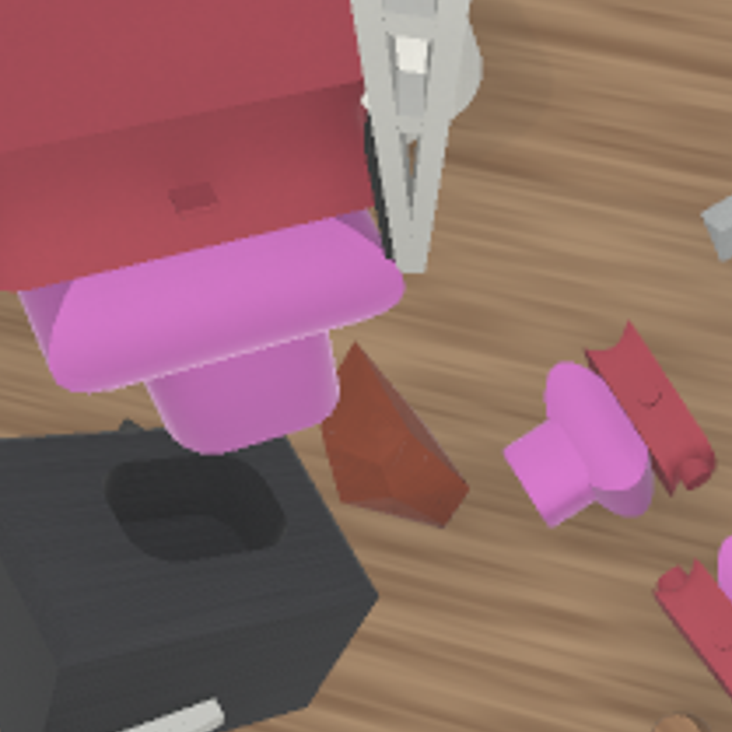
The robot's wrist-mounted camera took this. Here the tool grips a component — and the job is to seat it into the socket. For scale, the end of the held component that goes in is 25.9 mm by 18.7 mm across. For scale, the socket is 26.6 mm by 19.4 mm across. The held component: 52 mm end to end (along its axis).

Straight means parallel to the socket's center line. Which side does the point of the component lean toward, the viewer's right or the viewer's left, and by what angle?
The viewer's right, 23°
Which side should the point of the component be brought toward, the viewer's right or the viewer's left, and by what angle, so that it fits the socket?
The viewer's left, 23°
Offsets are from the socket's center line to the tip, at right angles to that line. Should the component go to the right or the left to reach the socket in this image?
The left
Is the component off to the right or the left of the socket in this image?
The right
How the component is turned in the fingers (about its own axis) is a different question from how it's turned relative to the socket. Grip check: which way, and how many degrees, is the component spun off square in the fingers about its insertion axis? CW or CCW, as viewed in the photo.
CCW 26°
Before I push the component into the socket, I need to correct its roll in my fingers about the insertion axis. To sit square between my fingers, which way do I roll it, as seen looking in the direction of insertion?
Clockwise
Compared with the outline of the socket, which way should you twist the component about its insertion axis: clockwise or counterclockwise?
Twist it counterclockwise.
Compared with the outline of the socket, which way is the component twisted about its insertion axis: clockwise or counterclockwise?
It's twisted clockwise.
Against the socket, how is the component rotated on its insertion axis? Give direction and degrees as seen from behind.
Clockwise 6°
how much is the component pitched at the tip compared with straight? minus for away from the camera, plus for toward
-14°
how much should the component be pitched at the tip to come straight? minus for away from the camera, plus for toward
+14°
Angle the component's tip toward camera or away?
toward
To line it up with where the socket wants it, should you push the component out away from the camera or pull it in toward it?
Pull in
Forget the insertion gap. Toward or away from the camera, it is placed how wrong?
Too far away from the camera
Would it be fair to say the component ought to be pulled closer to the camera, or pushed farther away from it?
pulled
